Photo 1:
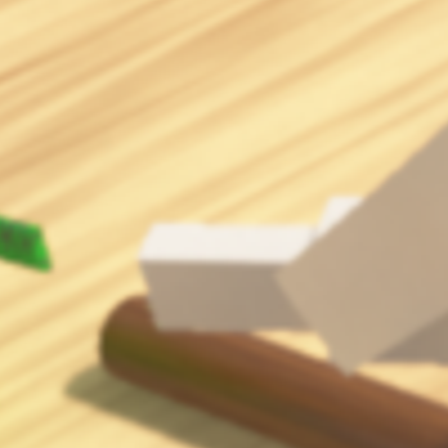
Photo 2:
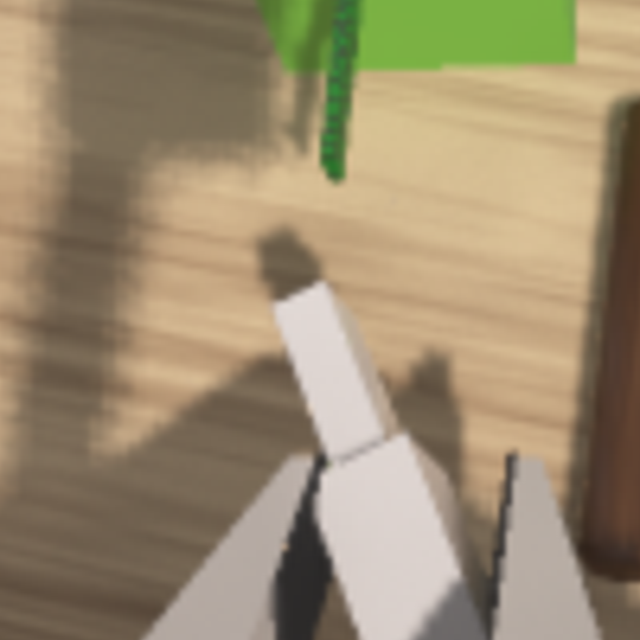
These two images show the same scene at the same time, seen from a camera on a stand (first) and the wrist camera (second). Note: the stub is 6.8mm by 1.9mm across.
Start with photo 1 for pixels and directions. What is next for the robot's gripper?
Swing the held part's tail end 13.2° down in the image and 20.1° towards the camera, pivoting on its leading end. Roll it 7.2° clockwise, as seen from its tail end. Then guide it straight on.
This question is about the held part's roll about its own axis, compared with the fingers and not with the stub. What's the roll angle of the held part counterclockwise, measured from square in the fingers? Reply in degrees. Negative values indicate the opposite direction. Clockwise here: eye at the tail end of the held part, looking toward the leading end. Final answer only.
10.9
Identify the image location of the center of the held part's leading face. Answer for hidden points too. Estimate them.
(154, 276)
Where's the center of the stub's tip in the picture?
(42, 249)
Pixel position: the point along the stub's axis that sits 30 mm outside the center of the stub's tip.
(225, 299)
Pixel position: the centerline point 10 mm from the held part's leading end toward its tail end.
(236, 278)
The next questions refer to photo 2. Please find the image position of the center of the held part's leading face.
(313, 310)
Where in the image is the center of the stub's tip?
(331, 169)
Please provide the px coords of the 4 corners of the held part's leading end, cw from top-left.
(269, 304), (322, 278), (355, 315), (305, 340)
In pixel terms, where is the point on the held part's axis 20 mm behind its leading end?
(373, 465)
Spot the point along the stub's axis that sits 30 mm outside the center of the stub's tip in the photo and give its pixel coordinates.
(305, 402)
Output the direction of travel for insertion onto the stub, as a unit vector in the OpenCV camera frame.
[0.00, -0.86, 0.52]
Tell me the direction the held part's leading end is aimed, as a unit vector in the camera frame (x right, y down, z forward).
[-0.40, -0.80, 0.45]
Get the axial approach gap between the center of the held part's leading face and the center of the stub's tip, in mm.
19.0
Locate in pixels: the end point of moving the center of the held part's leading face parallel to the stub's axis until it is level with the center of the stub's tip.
(329, 166)
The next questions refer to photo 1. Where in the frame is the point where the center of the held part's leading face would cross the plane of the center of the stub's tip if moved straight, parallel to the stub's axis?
(40, 246)
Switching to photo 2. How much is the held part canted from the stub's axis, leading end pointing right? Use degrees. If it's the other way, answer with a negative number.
-23.6
